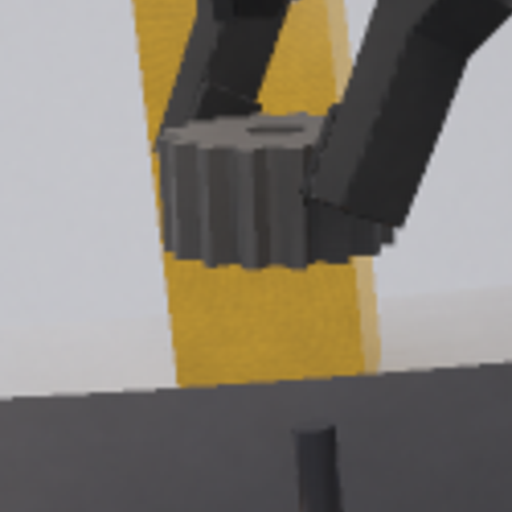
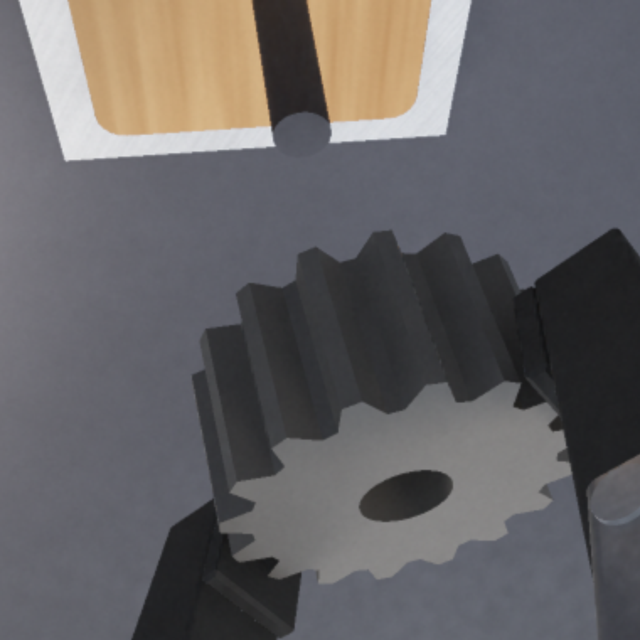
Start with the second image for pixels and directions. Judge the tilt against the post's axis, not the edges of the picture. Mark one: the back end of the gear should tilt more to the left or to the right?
left

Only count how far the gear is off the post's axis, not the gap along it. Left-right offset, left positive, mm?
-2.6 mm

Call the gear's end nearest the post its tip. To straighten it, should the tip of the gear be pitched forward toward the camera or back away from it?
The tip should be pitched forward toward the camera.

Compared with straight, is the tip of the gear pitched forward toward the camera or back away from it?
The tip is pitched back away from the camera.

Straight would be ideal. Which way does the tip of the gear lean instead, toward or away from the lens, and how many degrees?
Away from the lens, 5°

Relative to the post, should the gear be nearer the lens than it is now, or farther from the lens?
Nearer

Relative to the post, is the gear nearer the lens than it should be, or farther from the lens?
Farther

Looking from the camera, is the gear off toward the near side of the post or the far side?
Far side
